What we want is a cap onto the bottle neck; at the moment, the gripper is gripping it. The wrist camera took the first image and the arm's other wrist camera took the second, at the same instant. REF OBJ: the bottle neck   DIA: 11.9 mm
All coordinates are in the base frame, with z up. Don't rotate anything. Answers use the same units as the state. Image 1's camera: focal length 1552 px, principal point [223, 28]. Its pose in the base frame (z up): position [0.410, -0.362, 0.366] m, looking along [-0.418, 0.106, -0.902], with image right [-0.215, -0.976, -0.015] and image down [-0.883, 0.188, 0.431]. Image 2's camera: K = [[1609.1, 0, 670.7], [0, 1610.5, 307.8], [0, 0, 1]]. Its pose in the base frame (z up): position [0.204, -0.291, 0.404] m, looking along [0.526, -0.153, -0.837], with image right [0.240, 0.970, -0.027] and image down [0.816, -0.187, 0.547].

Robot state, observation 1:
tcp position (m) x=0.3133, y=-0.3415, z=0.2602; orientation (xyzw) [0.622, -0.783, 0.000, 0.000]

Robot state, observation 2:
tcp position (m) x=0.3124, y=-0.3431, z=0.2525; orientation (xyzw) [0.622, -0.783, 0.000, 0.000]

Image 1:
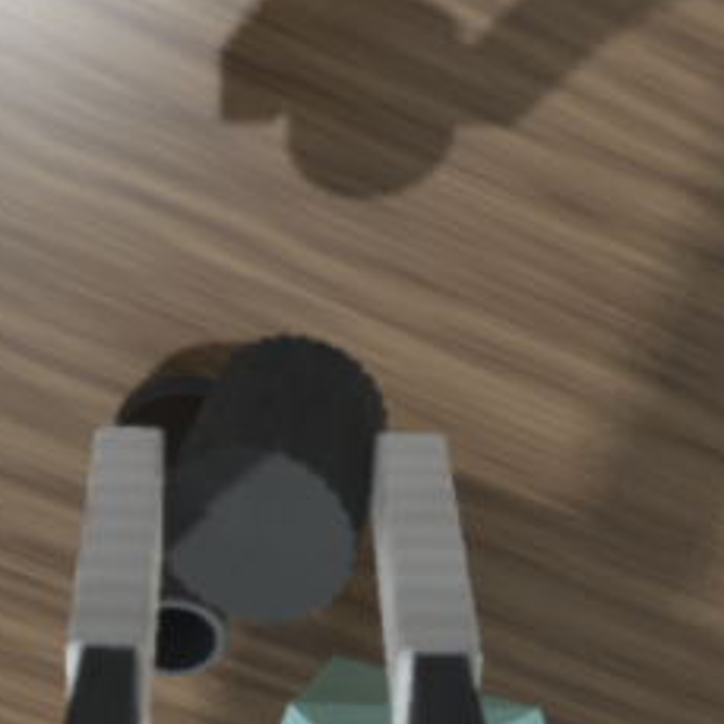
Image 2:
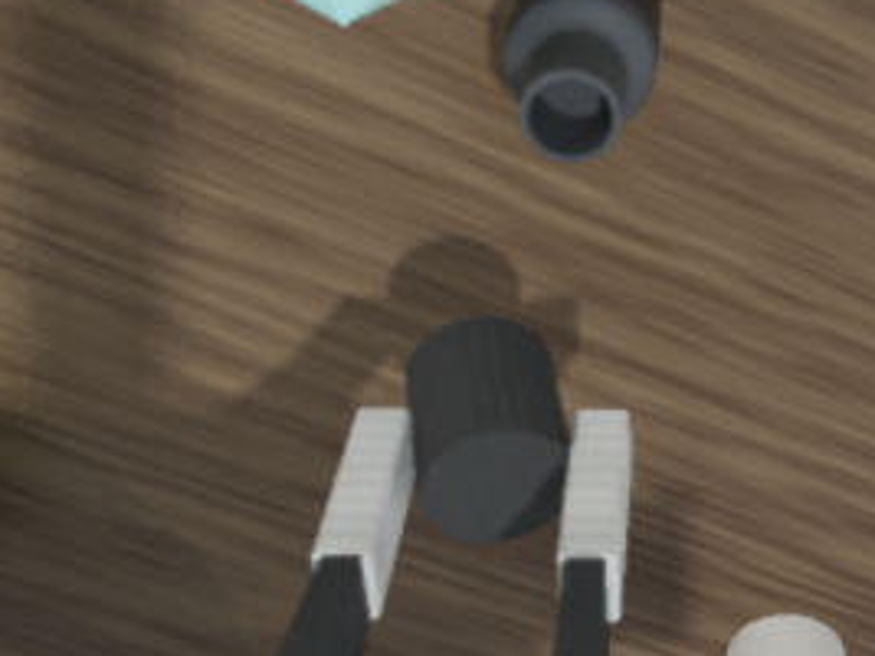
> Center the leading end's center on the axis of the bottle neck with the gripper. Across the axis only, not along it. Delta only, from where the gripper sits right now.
x=-0.0299, y=0.0200, z=0.0000
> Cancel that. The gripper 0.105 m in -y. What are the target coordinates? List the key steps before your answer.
Now at x=0.3124, y=-0.3431, z=0.2525
Move by x=0.0000, y=-0.1050, z=0.0000
x: 0.3124 + 0.0000 = 0.3124
y: -0.3431 - 0.1050 = -0.4481
z: 0.2525 + 0.0000 = 0.2525
Answer: x=0.3124, y=-0.4481, z=0.2525
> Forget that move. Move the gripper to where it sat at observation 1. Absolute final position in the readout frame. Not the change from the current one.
x=0.3133, y=-0.3415, z=0.2602
